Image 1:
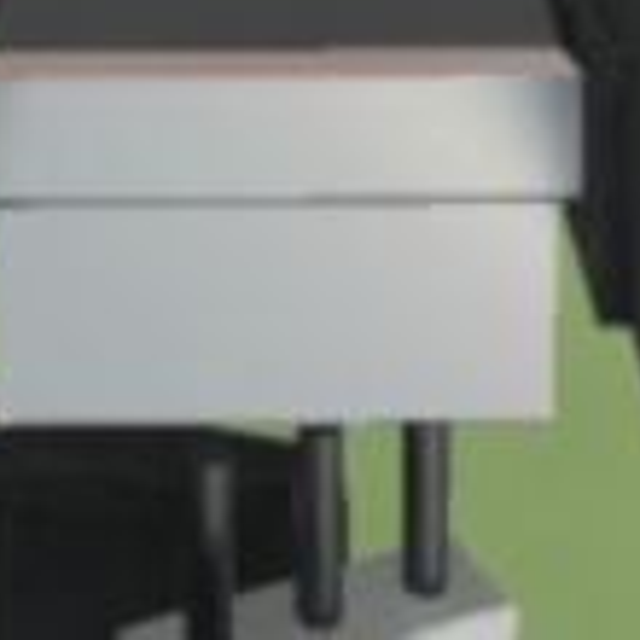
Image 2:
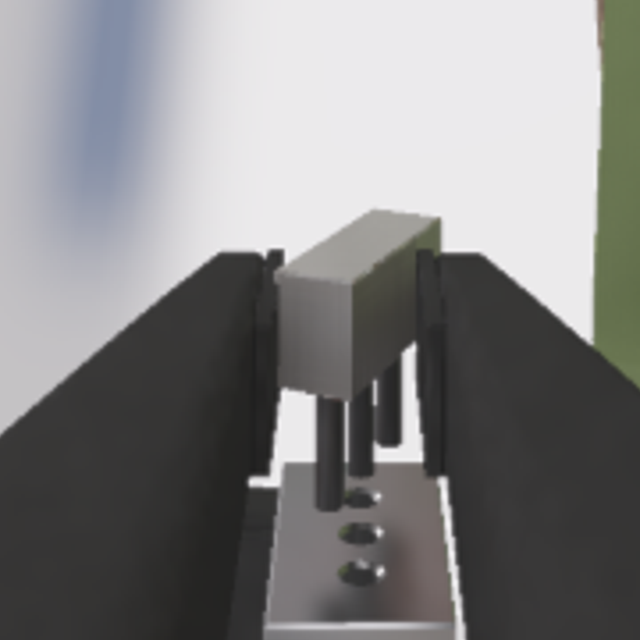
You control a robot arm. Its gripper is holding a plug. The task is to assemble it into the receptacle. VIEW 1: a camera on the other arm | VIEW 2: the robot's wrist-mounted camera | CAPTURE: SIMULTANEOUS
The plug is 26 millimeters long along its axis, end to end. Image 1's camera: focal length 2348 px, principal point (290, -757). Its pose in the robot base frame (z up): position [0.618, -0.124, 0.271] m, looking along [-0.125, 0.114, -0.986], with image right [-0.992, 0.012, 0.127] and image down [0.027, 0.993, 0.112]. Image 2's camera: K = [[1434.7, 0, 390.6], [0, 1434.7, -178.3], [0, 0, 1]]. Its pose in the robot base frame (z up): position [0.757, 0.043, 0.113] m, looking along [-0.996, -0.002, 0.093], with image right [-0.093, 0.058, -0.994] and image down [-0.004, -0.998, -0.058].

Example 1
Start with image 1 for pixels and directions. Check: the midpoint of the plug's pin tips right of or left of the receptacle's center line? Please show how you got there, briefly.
Leading end at (319, 423), receptacle at (273, 346)
Gap along the axis ≈ 5.3 mm
Pushed straight in, it lands at (319, 346)
Its miss has a component of 46.1 px right
Scale that way ≈ 15.19 px/mm
Offset = 46.1 / 15.19 = 3.0 mm
Final answer: right

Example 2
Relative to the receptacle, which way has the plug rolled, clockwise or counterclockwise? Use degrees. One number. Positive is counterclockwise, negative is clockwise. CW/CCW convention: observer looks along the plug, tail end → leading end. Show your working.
Across its leading end, its midline runs from (187, 458) to (445, 390)
Matched to the receptacle, that would run from (176, 423) to (462, 423)
So it's rolled about 25° clockwise
Final answer: -25

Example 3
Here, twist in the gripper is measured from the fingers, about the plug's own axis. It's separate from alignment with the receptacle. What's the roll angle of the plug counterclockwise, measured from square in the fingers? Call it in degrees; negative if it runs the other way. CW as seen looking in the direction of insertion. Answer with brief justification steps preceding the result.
Across its leading end, its midline runs from (187, 458) to (445, 390)
Square in the fingers, that would run from (176, 423) to (462, 423)
So it's rolled about 25° clockwise
Final answer: -25

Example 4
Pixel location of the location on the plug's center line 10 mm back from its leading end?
(319, 569)

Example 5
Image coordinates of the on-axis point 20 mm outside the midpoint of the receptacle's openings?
(274, 637)

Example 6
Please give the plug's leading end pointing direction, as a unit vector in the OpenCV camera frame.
[0.00, -1.00, -0.06]

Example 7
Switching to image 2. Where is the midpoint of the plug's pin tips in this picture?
(360, 472)

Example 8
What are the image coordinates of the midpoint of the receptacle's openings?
(360, 533)

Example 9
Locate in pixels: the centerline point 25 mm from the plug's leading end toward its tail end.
(362, 247)

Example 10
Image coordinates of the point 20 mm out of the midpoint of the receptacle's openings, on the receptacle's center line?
(362, 349)

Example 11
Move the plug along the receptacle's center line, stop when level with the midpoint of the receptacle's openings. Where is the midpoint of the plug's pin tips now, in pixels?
(360, 519)
